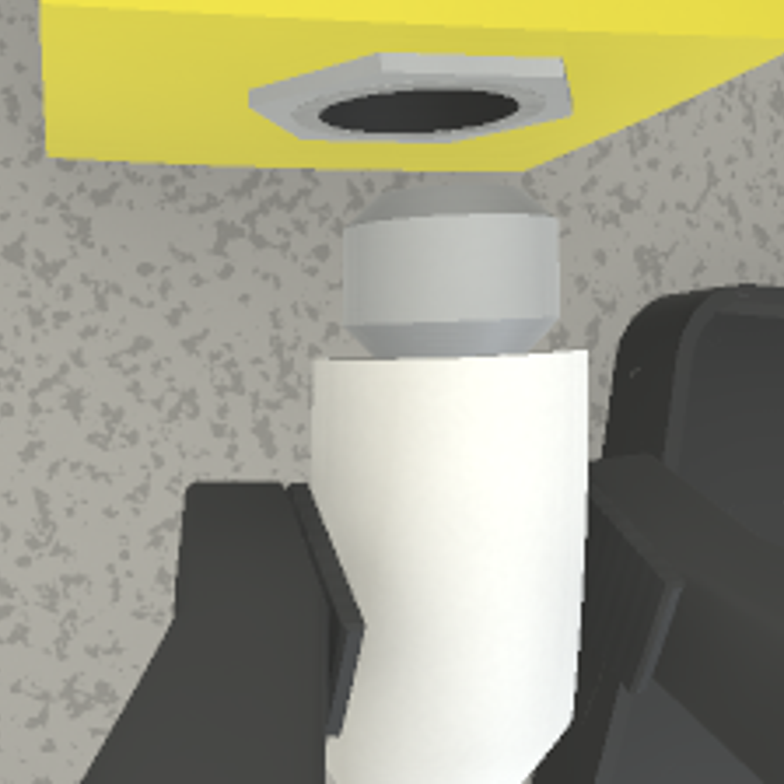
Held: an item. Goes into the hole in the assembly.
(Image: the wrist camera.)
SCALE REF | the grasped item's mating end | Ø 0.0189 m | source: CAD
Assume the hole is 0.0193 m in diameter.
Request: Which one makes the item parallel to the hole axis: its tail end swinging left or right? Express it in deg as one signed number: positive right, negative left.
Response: 0

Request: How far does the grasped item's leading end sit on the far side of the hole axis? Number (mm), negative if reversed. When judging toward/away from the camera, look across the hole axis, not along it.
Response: -5.4

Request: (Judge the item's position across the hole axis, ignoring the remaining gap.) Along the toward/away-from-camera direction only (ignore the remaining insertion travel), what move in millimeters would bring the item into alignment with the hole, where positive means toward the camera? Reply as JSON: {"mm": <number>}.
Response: {"mm": -5.4}
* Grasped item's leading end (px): x=449, y=195
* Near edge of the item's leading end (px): x=450, y=184
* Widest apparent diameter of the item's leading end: 149 px
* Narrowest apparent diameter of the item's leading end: 20 px
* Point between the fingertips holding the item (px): x=428, y=527
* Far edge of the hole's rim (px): x=421, y=133
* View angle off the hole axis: 78°
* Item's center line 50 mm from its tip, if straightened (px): x=431, y=749
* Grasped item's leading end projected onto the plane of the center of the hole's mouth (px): x=446, y=98
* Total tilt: 0°
